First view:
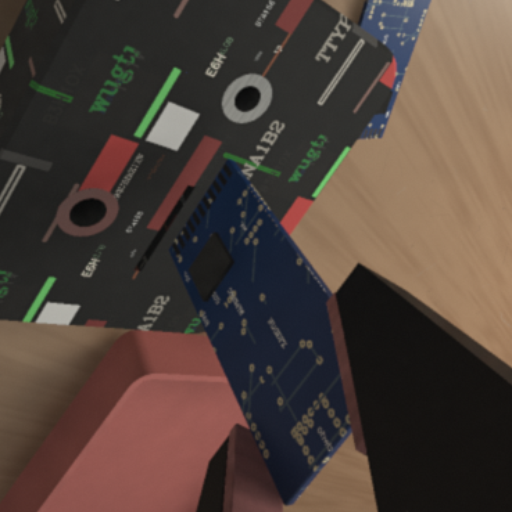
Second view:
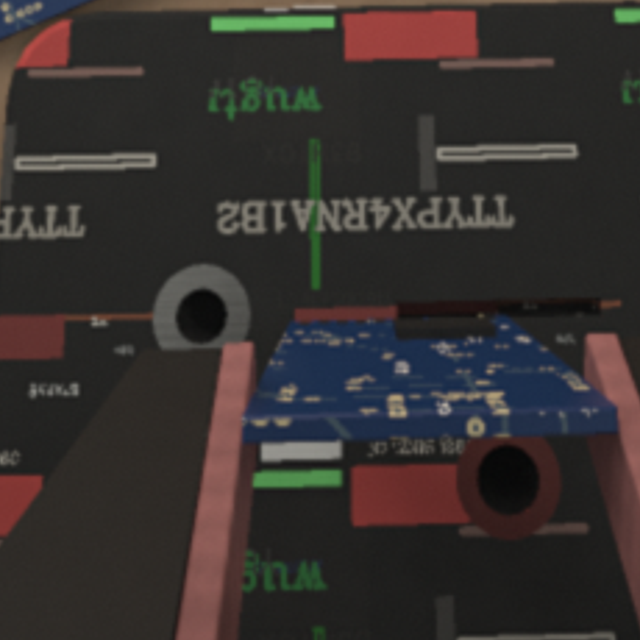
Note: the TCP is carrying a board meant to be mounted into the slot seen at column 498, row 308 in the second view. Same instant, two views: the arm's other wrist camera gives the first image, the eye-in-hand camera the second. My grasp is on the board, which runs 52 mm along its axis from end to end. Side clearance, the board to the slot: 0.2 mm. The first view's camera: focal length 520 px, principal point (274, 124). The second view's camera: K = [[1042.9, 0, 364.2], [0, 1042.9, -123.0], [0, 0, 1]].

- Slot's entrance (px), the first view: (163, 229)
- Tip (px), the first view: (200, 205)
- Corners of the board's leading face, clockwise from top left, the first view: (227, 157), (233, 159), (174, 250), (168, 249)
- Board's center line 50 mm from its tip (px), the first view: (331, 432)
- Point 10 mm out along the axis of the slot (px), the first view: (178, 260)
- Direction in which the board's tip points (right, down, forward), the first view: [-0.45, -0.48, 0.75]
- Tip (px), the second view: (398, 326)
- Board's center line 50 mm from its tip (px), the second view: (429, 419)
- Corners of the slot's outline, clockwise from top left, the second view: (395, 302), (600, 297), (601, 315), (396, 320)
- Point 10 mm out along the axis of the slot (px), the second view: (510, 318)
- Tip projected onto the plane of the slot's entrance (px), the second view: (396, 318)
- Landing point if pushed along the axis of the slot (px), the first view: (188, 185)
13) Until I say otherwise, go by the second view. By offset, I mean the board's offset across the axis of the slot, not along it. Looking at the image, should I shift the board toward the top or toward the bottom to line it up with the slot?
Shift it toward the top of the image.
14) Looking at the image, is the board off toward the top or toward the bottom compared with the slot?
It's off toward the bottom of the image.
